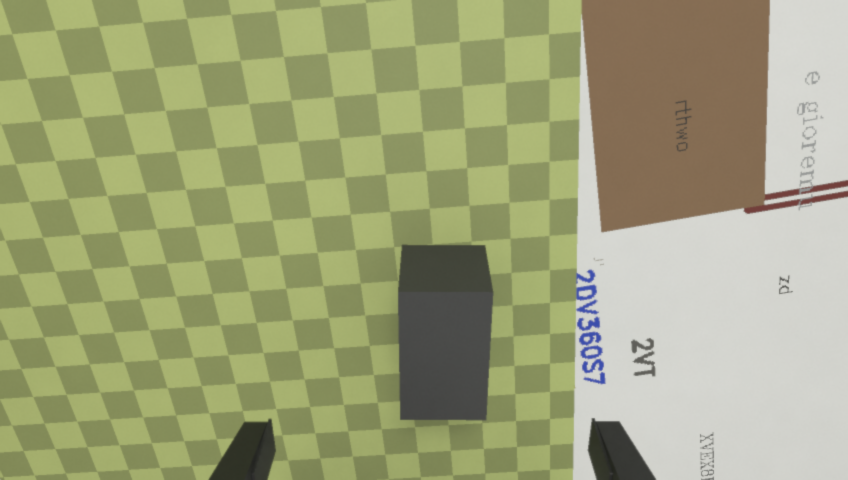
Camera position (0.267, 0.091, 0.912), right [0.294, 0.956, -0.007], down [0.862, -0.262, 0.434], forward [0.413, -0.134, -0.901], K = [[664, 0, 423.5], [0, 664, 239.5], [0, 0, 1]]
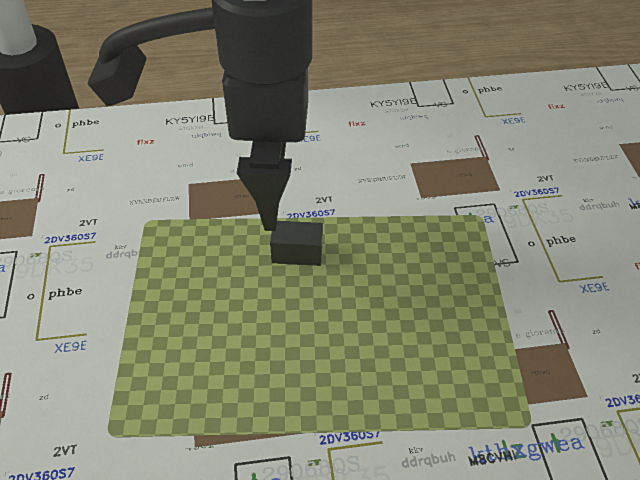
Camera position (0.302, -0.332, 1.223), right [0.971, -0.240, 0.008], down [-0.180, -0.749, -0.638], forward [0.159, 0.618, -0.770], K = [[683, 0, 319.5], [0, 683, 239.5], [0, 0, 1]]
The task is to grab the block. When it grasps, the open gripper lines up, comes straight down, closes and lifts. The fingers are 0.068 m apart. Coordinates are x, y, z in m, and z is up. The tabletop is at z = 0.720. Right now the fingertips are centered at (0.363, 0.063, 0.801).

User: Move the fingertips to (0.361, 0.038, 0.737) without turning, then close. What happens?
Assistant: A finger hits the block on the way in.
